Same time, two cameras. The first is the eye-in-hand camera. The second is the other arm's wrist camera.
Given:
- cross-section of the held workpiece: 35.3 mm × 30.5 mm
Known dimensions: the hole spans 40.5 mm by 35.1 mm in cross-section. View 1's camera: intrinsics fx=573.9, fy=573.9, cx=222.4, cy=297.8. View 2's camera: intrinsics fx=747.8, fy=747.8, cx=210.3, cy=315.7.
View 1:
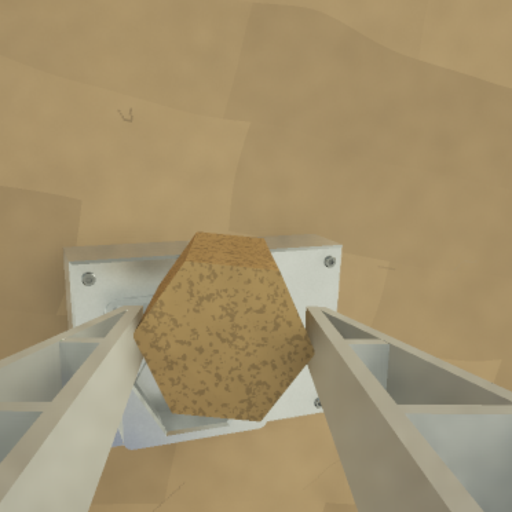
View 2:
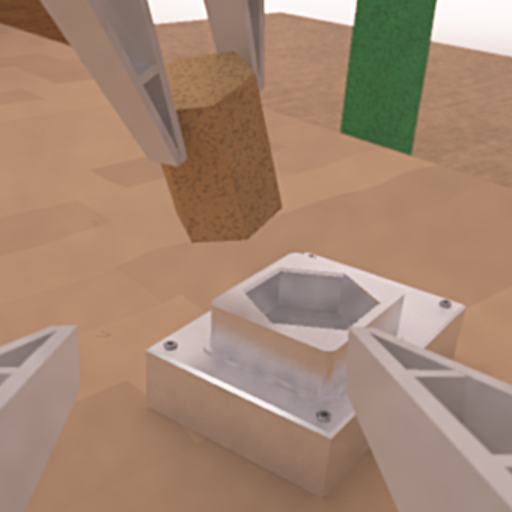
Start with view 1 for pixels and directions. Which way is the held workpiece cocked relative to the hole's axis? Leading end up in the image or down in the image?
down

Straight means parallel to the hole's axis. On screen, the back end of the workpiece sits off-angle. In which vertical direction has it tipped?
Up

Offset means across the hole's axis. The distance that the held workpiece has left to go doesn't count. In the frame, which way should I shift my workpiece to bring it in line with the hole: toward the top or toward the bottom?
bottom

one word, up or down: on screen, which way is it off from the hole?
up

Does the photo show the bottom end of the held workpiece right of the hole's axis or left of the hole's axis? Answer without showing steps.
right

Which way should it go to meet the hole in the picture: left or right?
Left

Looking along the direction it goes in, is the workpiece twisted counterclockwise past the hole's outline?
No.
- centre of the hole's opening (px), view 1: (198, 378)
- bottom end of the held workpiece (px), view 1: (224, 291)
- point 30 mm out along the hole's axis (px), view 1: (231, 424)
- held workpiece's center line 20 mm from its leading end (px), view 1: (224, 310)
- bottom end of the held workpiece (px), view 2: (228, 211)
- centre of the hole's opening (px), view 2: (310, 296)
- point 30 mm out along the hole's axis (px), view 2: (320, 205)
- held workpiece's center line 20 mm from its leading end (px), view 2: (214, 158)
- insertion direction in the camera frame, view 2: [-0.03, 0.86, 0.50]
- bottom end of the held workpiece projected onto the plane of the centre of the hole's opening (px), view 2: (226, 262)
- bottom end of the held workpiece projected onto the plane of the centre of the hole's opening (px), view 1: (203, 274)

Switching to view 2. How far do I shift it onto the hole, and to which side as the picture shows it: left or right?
27.7 mm to the right

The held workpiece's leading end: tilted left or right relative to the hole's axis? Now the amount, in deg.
14° right

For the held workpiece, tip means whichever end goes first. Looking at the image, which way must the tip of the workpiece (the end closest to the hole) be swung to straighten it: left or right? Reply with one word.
left
